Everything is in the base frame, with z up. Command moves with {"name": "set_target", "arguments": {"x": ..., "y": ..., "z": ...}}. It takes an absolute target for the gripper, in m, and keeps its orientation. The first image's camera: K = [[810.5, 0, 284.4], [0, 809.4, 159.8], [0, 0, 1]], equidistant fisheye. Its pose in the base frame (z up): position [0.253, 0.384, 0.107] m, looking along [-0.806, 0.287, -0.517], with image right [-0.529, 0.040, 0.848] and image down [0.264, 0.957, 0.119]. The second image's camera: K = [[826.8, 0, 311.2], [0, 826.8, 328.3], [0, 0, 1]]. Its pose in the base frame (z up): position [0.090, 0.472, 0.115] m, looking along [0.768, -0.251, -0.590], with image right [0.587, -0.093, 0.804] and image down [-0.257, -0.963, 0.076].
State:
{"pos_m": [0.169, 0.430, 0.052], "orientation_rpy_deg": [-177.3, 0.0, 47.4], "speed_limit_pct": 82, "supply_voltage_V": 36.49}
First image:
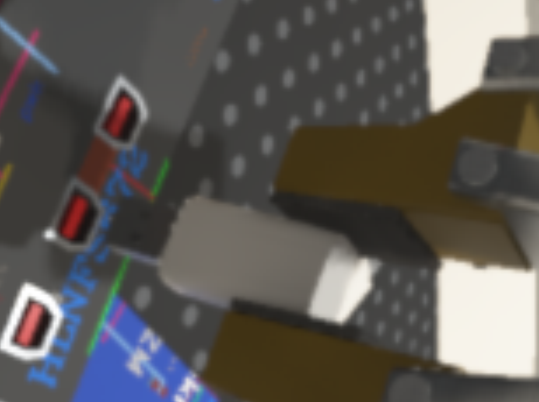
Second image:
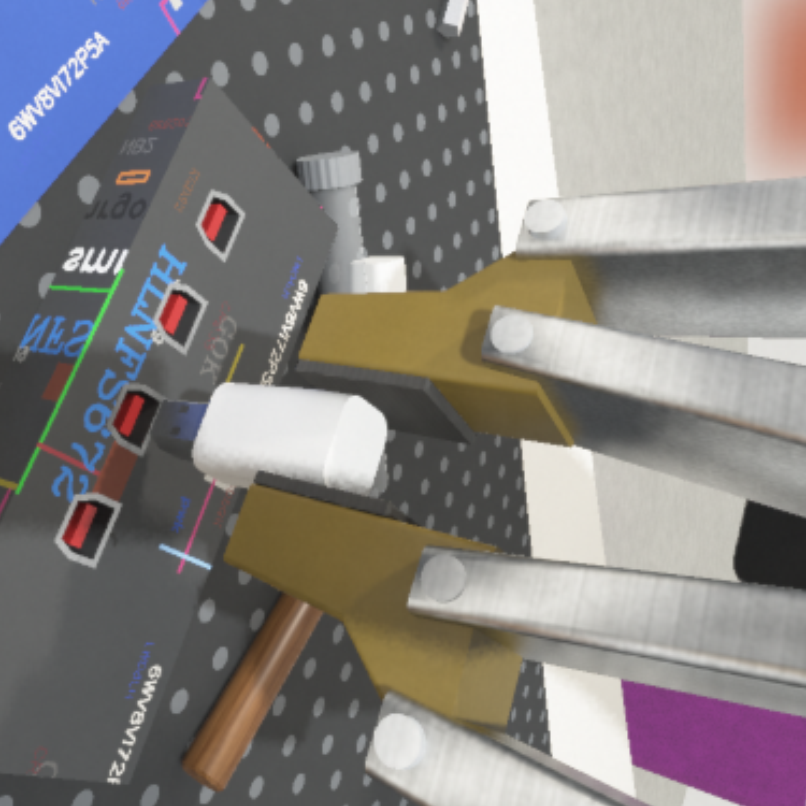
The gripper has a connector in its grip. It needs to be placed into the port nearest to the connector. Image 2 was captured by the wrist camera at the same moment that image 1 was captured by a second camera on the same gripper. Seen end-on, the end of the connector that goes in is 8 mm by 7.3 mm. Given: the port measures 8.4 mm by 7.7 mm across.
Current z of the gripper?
0.052 m
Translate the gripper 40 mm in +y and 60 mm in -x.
{"name": "set_target", "arguments": {"x": 0.109, "y": 0.470, "z": 0.052}}
